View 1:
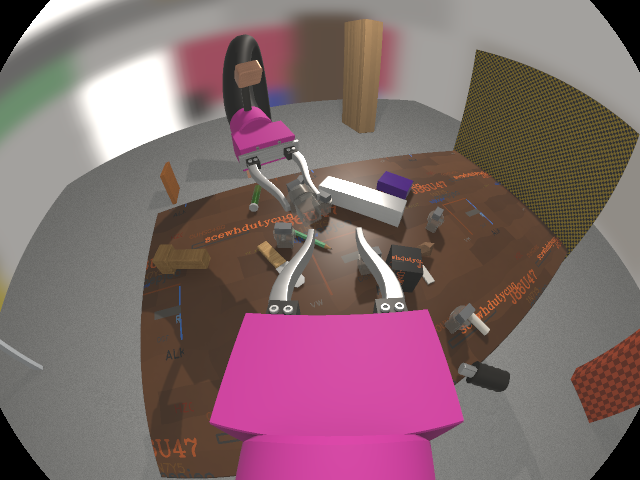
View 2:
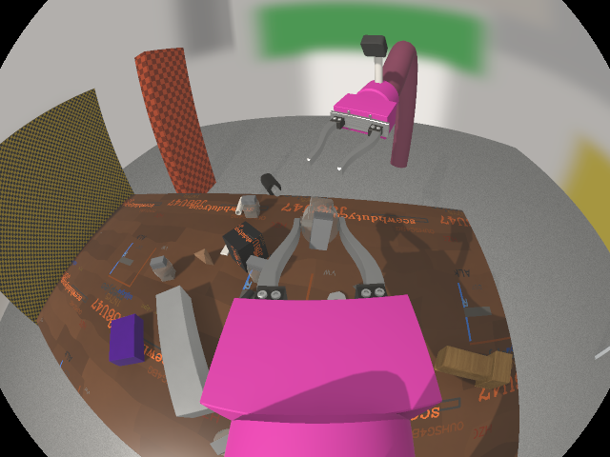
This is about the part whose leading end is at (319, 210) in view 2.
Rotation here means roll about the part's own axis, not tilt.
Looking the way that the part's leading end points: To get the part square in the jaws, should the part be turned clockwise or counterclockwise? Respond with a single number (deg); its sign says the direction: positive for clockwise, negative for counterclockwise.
-10
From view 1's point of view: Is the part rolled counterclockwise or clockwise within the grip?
counterclockwise
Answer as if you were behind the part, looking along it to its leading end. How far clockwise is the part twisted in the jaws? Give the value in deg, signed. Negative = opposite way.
10
